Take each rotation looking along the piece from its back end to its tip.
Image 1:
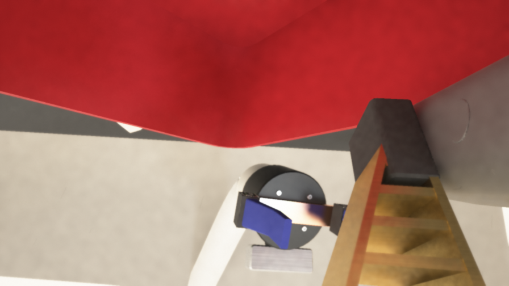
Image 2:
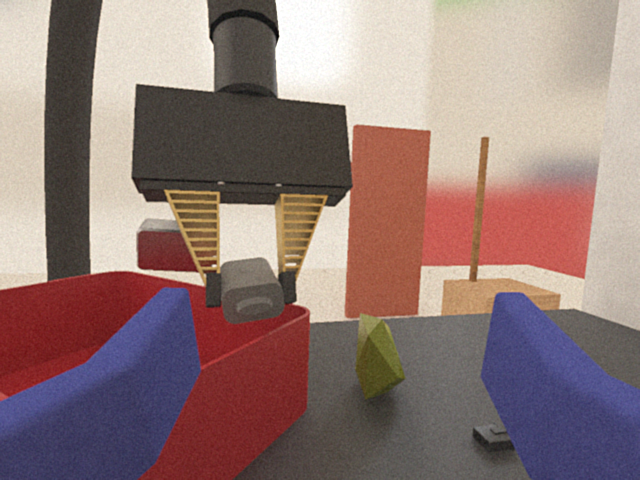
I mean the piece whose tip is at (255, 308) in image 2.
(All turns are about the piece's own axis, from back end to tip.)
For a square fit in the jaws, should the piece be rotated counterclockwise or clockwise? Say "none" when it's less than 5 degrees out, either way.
Counterclockwise
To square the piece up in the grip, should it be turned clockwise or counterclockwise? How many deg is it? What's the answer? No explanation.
Counterclockwise, 7 degrees
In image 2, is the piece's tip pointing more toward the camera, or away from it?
Toward
